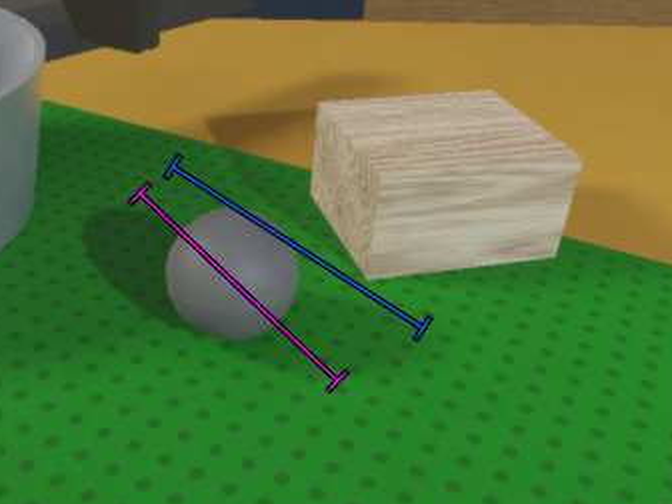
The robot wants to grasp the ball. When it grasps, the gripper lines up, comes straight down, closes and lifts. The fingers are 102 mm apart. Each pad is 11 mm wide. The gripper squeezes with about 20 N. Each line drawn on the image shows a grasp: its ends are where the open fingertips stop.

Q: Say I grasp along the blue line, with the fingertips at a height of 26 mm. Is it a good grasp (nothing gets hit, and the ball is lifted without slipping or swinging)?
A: No.
